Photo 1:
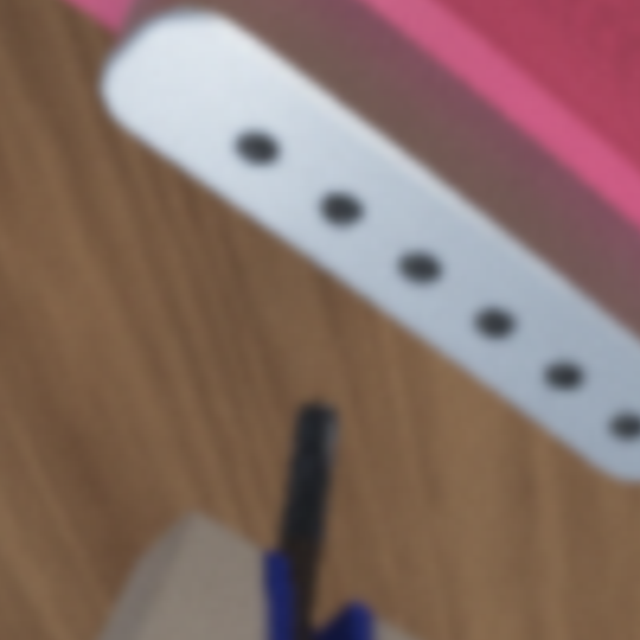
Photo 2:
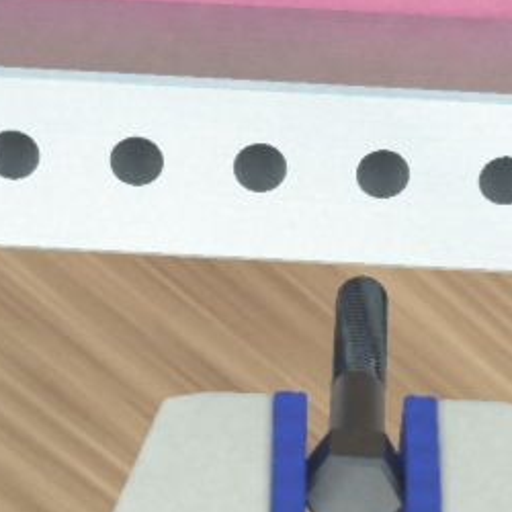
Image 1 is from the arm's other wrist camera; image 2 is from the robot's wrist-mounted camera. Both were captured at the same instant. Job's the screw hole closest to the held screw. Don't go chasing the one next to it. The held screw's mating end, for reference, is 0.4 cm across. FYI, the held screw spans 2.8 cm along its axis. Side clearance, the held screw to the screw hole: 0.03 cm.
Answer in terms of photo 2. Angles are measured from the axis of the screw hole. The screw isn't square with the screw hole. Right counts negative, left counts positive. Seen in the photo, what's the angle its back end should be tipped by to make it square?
-3°
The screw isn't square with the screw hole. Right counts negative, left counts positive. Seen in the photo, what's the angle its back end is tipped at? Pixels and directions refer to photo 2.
3°
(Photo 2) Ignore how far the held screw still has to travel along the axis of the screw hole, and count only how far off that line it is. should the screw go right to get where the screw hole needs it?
yes
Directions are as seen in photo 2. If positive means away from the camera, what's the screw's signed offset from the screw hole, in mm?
-1.1 mm
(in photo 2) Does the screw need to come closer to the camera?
No.
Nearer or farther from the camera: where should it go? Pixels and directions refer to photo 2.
farther
